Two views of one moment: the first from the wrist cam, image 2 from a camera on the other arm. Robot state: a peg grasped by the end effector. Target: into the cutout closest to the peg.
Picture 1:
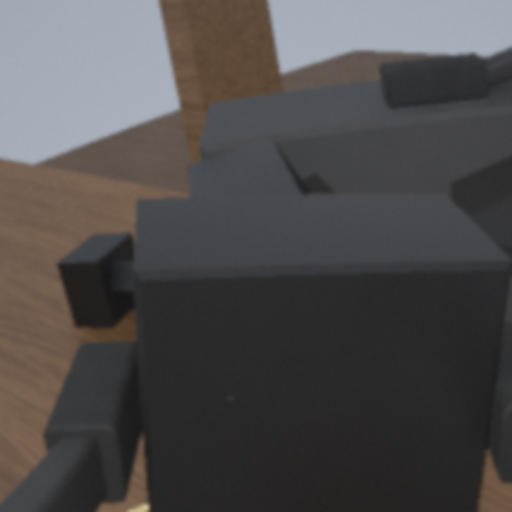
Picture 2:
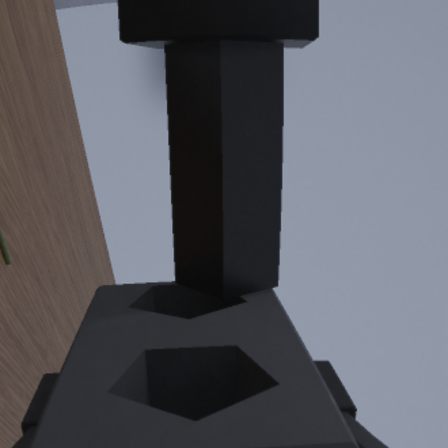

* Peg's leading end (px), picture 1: (247, 204)
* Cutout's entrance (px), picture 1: (301, 245)
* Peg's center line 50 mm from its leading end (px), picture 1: (271, 276)
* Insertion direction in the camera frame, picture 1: [-0.06, -0.47, 0.88]
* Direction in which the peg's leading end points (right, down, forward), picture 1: [-0.16, -0.45, 0.88]
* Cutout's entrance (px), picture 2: (187, 298)
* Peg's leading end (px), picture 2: (227, 278)
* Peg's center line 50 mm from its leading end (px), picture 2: (226, 130)
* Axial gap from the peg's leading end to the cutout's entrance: 2.7 mm
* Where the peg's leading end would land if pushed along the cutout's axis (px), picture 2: (227, 285)
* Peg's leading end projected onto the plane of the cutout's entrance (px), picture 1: (247, 200)

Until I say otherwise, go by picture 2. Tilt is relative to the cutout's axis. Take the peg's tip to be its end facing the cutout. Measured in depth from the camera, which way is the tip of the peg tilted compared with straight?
Away from the camera

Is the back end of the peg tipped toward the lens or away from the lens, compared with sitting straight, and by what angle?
Toward the lens, 6°

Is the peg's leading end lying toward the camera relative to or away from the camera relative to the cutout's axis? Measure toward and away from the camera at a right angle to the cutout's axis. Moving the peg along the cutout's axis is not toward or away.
Away

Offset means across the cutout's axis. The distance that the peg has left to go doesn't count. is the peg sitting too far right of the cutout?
yes

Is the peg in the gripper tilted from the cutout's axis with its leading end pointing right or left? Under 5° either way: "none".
none

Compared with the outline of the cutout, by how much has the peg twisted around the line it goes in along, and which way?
Clockwise, 9°.

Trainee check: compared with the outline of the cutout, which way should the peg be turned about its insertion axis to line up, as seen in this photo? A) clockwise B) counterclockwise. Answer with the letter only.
B
